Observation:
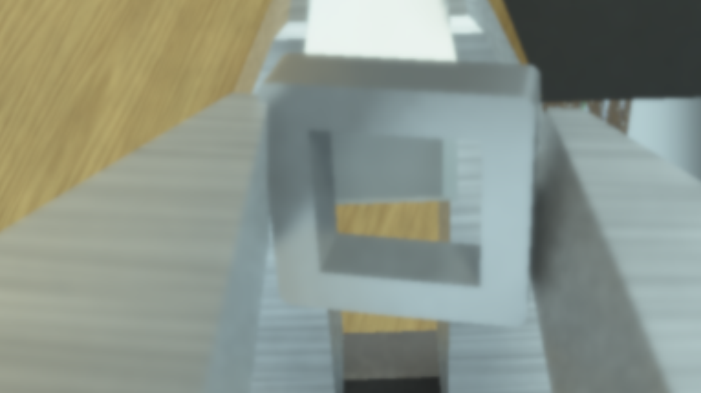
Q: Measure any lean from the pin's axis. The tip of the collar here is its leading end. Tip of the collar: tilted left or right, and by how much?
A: Right by 13°

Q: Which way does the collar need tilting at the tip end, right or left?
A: Left

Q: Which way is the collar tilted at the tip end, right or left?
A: Right

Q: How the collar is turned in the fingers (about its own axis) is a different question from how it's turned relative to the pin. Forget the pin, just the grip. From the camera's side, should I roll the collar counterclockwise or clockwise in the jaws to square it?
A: clockwise

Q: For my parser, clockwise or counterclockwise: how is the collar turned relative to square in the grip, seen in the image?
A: counterclockwise

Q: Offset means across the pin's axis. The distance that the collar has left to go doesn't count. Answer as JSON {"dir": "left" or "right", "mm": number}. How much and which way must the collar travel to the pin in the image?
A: {"dir": "left", "mm": 2.6}

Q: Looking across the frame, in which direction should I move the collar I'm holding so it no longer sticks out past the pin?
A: To the left.

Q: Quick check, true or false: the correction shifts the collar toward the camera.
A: True

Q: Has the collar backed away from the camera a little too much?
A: Yes
